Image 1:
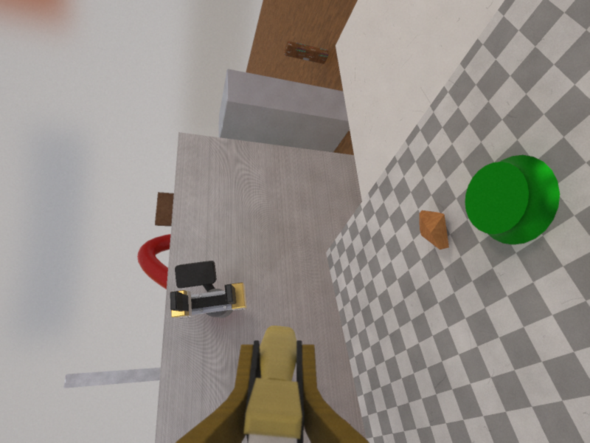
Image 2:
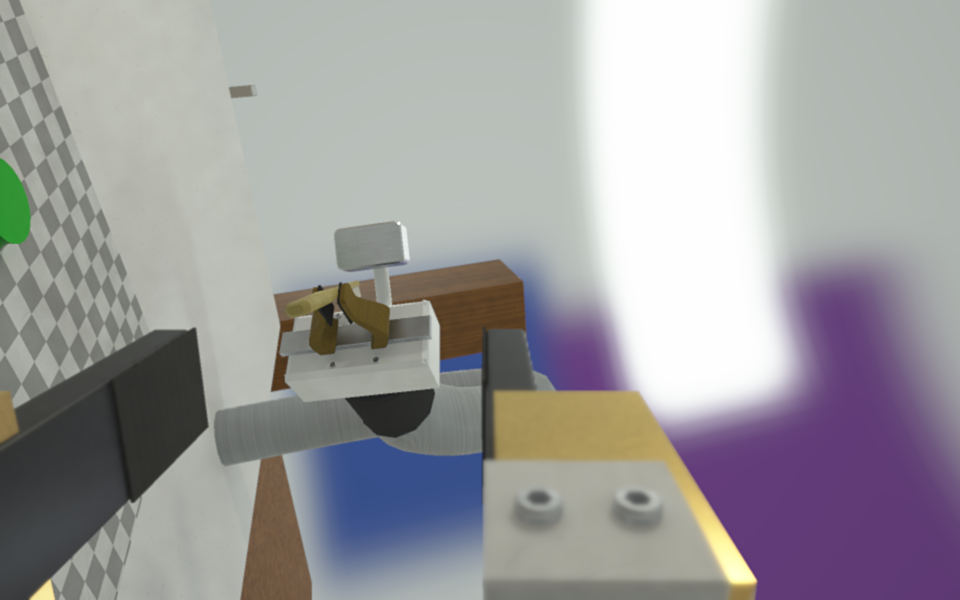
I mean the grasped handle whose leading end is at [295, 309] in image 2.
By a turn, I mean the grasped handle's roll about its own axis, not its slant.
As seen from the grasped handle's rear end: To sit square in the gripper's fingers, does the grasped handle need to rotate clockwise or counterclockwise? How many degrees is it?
5° counterclockwise
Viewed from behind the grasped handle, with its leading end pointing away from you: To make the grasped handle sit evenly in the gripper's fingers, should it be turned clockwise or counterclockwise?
counterclockwise
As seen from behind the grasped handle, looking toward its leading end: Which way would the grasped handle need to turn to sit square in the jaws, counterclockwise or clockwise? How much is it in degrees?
5° counterclockwise
